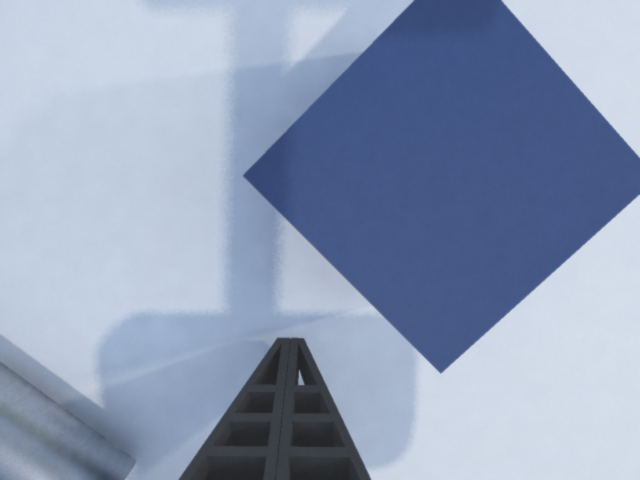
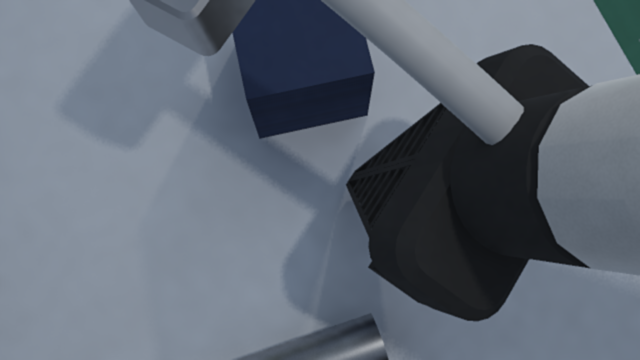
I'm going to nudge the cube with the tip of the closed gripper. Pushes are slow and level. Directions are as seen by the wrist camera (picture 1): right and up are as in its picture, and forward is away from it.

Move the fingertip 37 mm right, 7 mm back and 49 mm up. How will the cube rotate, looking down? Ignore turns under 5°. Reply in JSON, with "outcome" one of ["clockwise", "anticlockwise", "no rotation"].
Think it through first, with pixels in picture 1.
The push goes from (291, 351) to (407, 200).
In picture 1, it goes mostly up.
The center of mass is at (418, 177). Projected to the push's height, it's at (402, 177).
The push's line passes right of the center of mass.
Pushing up, right of the center of mass, turns it counterclockwise.
Answer: {"outcome": "anticlockwise"}
